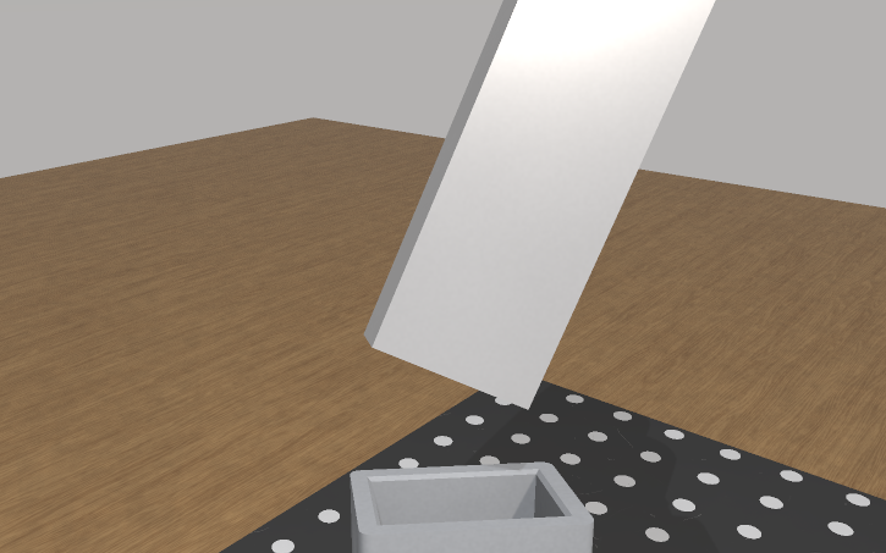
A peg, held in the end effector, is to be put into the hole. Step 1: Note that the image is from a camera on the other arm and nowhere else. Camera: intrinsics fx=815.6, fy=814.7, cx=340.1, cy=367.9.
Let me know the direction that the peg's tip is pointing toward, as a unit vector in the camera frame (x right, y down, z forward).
[-0.38, 0.91, 0.15]

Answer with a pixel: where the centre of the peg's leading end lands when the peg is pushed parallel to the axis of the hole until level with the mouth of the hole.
(441, 499)

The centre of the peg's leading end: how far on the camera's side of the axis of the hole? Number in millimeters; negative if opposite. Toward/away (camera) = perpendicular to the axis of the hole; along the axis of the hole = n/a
+1.9

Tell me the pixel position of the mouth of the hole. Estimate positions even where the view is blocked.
(463, 495)

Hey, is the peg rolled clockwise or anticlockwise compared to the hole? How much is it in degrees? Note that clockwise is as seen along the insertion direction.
0°

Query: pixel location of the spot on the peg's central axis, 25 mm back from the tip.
(509, 217)

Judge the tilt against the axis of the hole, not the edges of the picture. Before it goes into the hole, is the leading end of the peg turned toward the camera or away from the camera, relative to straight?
toward

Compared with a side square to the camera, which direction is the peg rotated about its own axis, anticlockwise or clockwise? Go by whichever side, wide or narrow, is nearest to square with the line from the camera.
Anticlockwise

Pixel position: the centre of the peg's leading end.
(442, 370)

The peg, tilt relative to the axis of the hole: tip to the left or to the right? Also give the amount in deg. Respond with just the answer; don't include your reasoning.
23° left

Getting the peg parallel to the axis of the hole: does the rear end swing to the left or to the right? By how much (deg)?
23° left

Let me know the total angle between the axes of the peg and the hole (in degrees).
25
